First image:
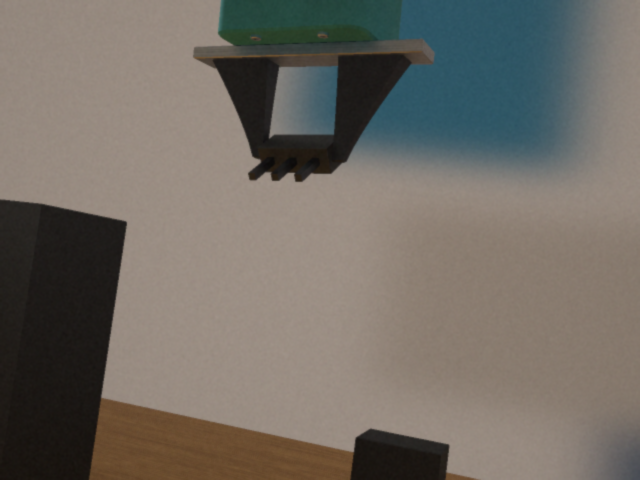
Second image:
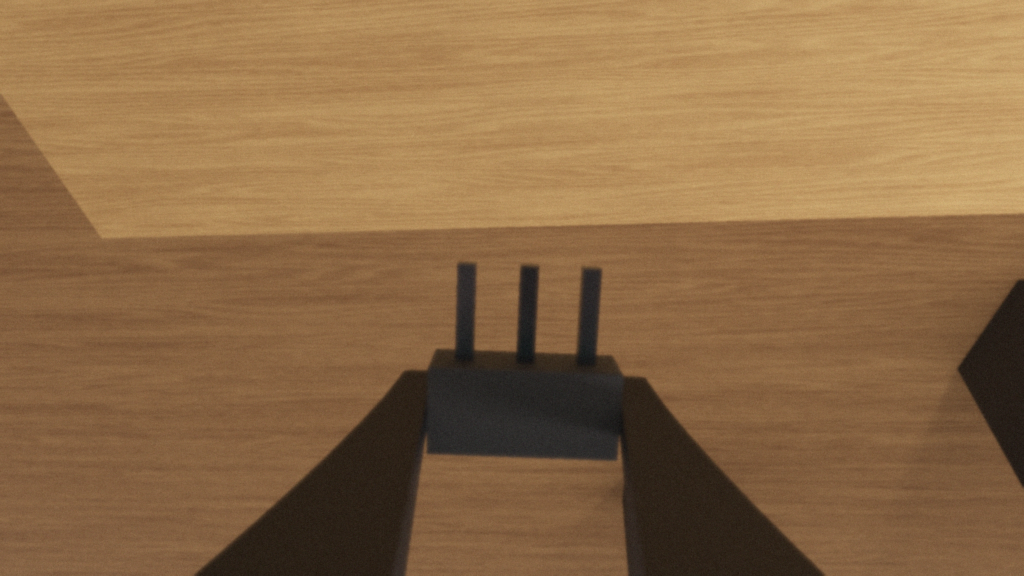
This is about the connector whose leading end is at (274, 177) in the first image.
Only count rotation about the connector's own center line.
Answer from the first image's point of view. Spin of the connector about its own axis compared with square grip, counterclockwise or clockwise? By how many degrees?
1.7° counterclockwise
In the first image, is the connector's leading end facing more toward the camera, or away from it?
toward
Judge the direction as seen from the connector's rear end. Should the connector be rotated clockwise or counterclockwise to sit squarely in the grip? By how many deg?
1.7° counterclockwise
